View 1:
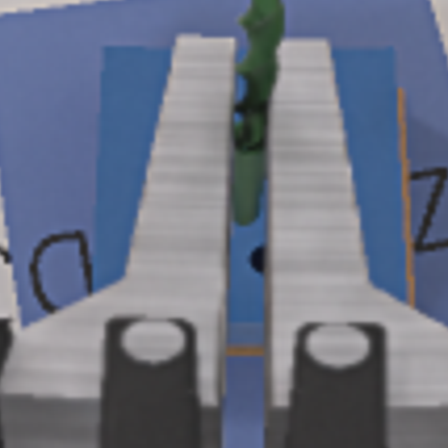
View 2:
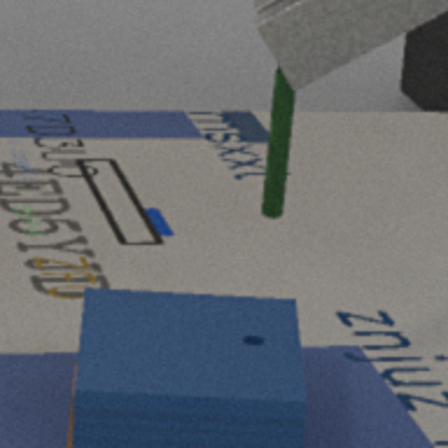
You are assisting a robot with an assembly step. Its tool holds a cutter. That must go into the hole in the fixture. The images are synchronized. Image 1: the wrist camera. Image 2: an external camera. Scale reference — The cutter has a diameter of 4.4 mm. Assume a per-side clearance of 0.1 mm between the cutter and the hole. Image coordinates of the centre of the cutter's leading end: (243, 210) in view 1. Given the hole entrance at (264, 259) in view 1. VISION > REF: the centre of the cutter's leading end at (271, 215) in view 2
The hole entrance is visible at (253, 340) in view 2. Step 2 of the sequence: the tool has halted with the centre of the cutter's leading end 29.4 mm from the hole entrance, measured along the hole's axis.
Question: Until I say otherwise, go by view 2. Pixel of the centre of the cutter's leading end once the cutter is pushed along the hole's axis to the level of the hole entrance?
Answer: (260, 348)
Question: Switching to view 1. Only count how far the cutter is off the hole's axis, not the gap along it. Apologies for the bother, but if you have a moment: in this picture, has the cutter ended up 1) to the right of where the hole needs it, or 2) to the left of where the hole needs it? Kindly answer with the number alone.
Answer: 2
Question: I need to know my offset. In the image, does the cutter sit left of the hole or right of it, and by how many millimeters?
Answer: Left of it, 3 mm
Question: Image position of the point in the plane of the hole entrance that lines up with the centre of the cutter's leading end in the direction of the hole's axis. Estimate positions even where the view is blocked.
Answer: (242, 268)
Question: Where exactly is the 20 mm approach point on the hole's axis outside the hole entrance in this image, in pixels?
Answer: (267, 221)
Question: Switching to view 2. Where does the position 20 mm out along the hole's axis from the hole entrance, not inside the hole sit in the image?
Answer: (261, 251)
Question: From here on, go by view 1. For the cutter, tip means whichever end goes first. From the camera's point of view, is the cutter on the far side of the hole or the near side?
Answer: The near side
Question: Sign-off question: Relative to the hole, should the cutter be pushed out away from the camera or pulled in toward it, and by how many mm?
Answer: Out away from the camera, 1 mm
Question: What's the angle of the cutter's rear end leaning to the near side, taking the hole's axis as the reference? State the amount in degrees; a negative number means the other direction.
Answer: +1
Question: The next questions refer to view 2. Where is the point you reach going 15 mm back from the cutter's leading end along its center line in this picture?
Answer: (279, 143)
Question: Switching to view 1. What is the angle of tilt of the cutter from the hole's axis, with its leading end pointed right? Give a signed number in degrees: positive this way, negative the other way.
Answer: -1
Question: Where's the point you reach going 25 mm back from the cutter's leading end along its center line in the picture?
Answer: (249, 149)
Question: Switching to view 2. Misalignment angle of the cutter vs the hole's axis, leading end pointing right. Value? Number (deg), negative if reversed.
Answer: -1
